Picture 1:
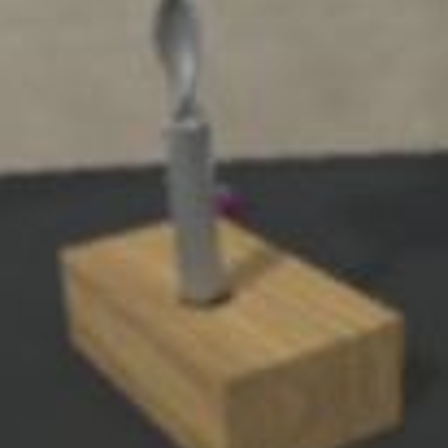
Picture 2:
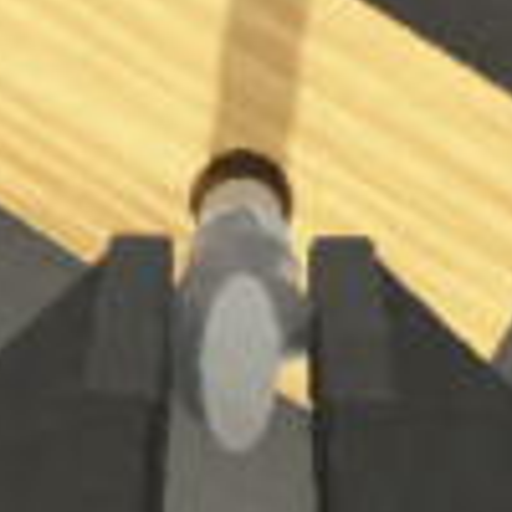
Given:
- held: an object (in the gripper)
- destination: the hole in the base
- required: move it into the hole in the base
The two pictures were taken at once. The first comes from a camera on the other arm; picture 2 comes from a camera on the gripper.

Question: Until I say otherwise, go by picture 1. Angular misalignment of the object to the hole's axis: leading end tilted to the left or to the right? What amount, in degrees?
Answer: 1° right

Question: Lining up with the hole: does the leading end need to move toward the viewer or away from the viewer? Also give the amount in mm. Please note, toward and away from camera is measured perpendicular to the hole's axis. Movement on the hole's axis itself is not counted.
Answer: 2.2 mm away

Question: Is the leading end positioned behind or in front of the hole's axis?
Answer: In front
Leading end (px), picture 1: [201, 295]
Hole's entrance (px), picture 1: [206, 297]
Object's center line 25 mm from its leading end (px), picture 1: [194, 214]
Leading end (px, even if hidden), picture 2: [241, 219]
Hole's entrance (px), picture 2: [241, 202]
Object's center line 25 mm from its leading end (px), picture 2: [241, 235]
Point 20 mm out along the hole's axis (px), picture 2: [243, 212]
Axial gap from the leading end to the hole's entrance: 1.8 mm
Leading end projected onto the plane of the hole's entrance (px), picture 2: [241, 218]
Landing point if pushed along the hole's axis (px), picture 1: [202, 301]
